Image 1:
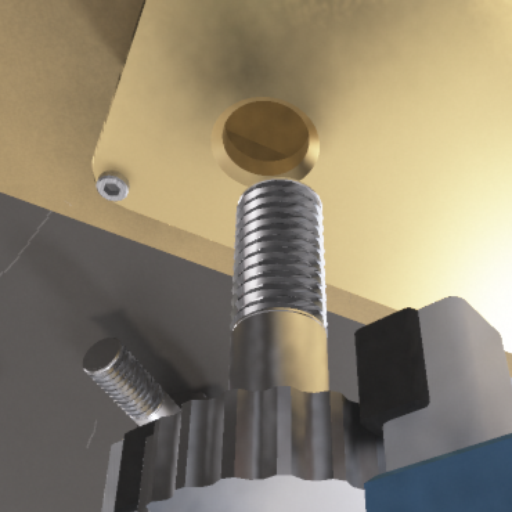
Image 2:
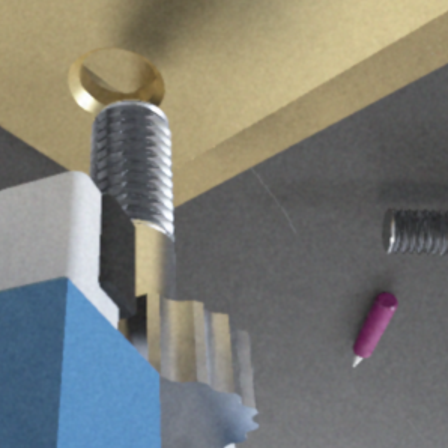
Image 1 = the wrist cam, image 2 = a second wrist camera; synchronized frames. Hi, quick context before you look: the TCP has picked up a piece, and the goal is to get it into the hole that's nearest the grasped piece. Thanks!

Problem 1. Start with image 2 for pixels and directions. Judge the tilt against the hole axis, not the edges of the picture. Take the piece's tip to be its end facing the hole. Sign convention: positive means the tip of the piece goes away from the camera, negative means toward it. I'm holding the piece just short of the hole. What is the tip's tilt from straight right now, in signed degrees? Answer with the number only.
2
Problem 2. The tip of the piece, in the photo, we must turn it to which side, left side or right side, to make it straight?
right
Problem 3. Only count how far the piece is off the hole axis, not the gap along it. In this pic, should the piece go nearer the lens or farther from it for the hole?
Farther
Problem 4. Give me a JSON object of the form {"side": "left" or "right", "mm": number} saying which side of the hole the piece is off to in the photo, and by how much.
{"side": "right", "mm": 5}
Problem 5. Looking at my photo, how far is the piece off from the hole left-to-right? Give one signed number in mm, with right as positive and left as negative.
+5 mm
